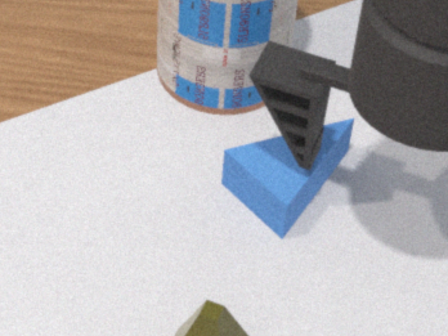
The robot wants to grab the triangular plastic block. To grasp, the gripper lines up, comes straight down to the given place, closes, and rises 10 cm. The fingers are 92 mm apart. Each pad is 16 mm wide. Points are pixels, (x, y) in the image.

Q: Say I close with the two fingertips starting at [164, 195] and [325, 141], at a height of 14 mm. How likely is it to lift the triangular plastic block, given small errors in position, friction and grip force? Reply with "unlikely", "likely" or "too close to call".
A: unlikely
